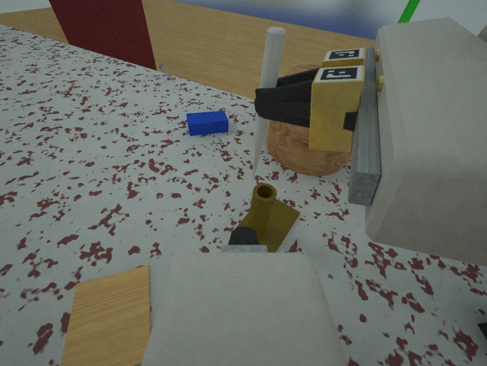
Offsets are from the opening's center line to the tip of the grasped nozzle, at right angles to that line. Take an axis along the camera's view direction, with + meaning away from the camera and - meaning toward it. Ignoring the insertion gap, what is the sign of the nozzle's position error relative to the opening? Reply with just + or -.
+

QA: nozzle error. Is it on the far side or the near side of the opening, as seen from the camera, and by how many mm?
Far side, 2 mm

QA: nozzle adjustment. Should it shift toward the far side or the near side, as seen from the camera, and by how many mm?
Near side, 2 mm

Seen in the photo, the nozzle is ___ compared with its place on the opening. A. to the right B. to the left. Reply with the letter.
B

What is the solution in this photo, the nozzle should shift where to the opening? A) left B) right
B

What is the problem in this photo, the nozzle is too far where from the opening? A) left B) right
A
